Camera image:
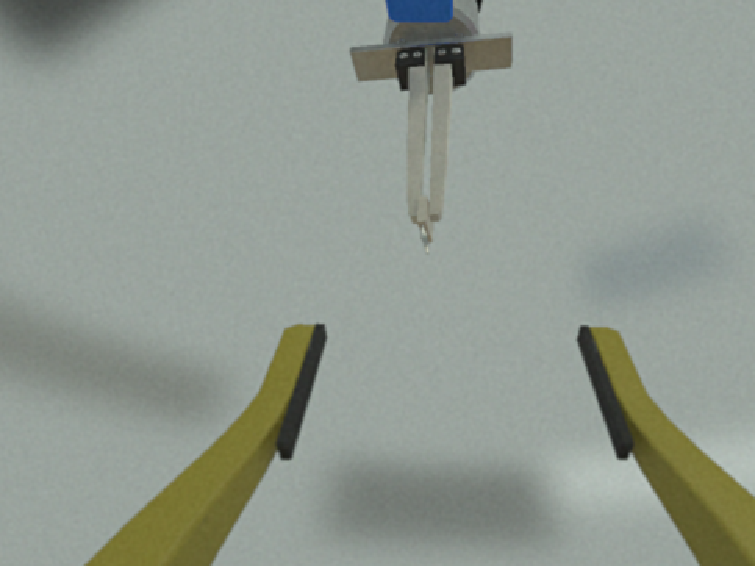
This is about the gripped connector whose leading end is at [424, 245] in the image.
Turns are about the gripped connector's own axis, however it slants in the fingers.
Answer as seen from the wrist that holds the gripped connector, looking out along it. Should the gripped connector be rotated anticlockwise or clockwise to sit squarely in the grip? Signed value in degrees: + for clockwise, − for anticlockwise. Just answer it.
-5
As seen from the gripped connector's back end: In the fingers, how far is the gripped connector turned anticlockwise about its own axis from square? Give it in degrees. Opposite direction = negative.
-5
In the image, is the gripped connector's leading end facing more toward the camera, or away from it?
Toward
